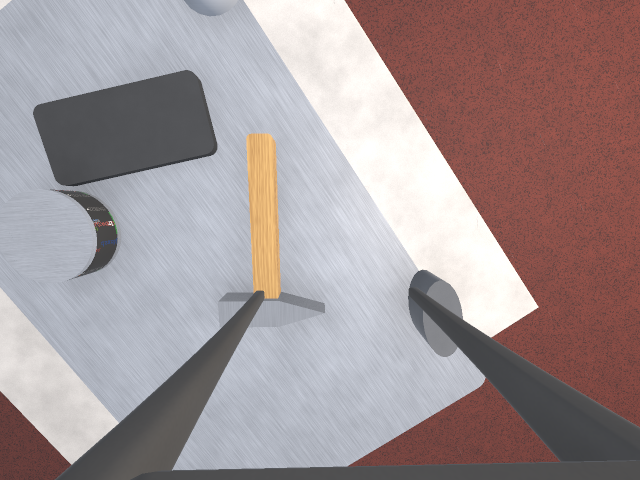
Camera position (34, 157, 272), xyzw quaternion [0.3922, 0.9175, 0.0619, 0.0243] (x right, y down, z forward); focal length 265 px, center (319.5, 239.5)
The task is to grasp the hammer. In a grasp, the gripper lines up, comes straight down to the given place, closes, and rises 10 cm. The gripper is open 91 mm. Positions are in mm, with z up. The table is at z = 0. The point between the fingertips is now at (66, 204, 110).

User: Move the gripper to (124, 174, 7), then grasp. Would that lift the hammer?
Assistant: Yes
